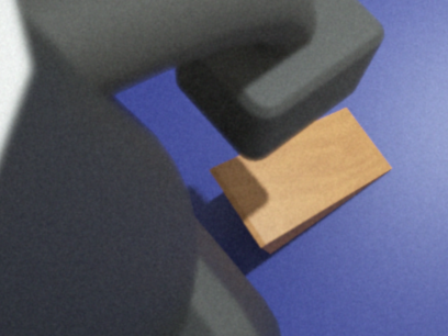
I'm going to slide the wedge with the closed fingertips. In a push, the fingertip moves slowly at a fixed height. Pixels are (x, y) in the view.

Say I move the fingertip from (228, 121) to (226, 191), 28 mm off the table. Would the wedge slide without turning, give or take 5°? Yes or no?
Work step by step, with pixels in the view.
In the view, it goes mostly down.
The center of mass is at (290, 185). Projected to the push's height, it's at (288, 177).
The push's line passes left of the center of mass.
Pushing down, left of the center of mass, turns it counterclockwise.
Answer: No
